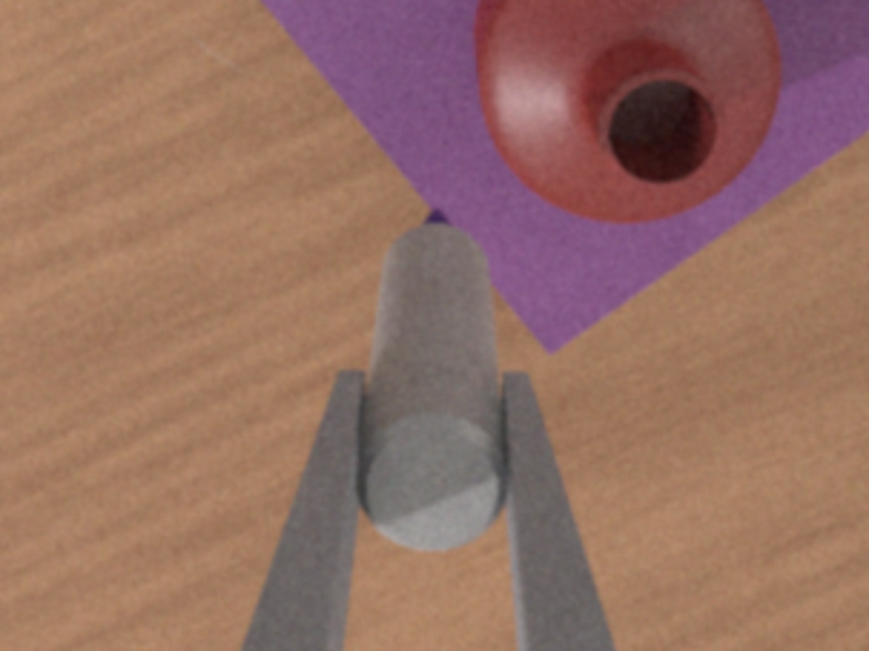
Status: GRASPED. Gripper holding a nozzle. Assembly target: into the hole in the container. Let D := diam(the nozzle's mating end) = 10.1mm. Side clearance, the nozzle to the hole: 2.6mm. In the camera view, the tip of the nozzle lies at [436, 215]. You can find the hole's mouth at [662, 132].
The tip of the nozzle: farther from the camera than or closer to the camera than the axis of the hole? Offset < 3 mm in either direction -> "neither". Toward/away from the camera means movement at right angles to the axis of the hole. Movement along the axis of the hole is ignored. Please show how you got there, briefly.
Tip at [436, 215], hole at [662, 132]
Gap along the axis ≈ 5.2 mm
Pushed straight in, it lands at [436, 204]
Its miss has a component of 11.6 px farther from the camera
Scale that way ≈ 6.69 px/mm
Offset = 11.6 / 6.69 = 1.7 mm
So: neither
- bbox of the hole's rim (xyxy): [608, 79, 716, 183]
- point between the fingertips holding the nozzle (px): [433, 406]
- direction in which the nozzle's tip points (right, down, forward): [0.01, -0.23, 0.97]
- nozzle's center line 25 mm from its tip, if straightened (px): [435, 281]
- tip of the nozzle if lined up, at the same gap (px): [668, 141]
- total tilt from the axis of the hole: 0°
